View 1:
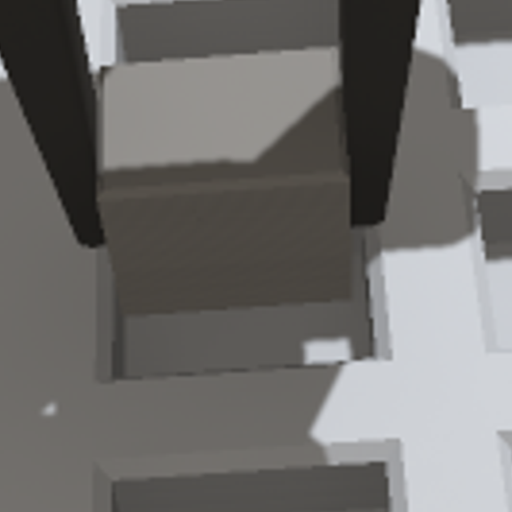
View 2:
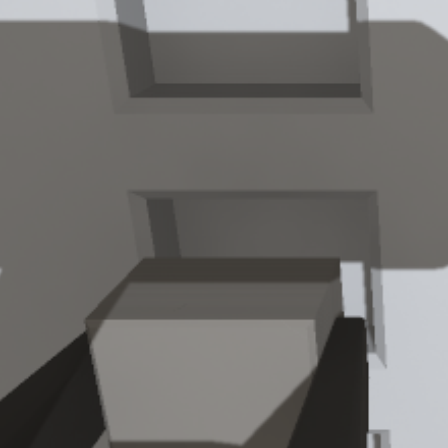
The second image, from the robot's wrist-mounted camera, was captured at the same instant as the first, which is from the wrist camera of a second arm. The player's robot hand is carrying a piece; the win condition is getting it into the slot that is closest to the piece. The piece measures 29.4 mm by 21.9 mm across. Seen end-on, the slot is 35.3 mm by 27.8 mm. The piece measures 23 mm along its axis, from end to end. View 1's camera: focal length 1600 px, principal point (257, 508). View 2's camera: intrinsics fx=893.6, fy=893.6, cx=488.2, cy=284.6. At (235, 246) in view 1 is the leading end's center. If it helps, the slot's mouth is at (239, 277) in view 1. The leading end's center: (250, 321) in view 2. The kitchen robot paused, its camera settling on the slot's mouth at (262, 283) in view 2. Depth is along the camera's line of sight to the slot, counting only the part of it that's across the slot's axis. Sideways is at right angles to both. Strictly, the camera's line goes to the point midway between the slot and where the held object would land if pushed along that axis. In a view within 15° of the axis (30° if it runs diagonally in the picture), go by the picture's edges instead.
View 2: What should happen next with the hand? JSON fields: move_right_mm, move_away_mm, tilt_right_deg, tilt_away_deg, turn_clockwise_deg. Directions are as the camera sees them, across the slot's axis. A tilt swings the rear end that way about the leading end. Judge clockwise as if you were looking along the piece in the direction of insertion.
{"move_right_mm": -1.4, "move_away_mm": -2.0, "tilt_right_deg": 0, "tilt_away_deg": 0, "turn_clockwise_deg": 0}

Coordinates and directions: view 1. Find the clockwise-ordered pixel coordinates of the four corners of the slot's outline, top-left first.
(111, 209), (360, 190), (376, 349), (110, 369)

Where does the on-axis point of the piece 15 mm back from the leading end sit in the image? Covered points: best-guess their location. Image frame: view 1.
(225, 165)

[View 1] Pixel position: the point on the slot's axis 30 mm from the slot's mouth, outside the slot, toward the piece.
(220, 116)

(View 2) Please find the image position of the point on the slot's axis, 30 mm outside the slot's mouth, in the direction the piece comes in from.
(209, 372)

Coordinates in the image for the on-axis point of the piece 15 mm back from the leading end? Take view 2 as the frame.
(224, 367)

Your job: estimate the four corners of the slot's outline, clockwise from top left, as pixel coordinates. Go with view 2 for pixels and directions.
(141, 202), (365, 202), (374, 359), (166, 358)

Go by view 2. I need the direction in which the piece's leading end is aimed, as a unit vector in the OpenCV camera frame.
[0.00, -0.40, 0.92]

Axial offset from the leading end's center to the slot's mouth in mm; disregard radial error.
9 mm

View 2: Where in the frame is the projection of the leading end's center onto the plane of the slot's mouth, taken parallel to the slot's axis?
(264, 297)

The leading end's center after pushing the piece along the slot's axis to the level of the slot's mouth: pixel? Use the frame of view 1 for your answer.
(240, 290)
